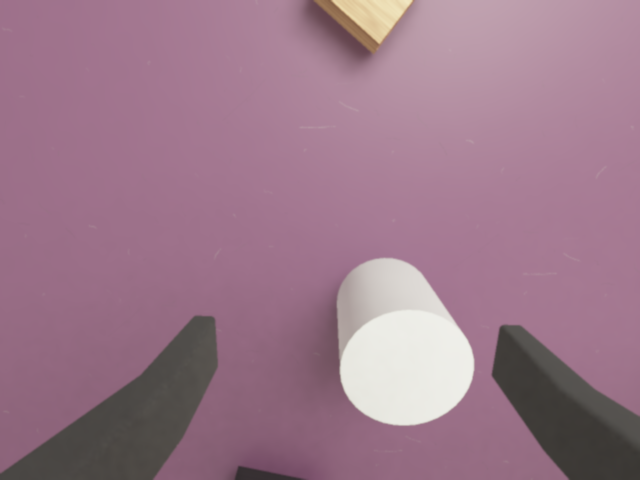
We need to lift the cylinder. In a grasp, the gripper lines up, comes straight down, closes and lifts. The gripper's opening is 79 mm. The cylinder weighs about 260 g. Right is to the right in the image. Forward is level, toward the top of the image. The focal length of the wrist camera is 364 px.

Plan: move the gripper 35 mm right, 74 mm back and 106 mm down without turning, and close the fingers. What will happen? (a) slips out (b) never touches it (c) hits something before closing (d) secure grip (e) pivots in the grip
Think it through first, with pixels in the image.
Open fingertips: (332, 357) and (460, 361)
Their height above the table: 46 mm
Way in: clear.
The fingers overlap it by 34 mm from their tips.
Width at the pads: 65 mm
Once gripped, the pads press on it about 15° from head-on.
Weight: about 260 g
Center of mass: (393, 330), 17 mm horizontally from the middle of where it's gripped
The pads can hold that.
Answer: d
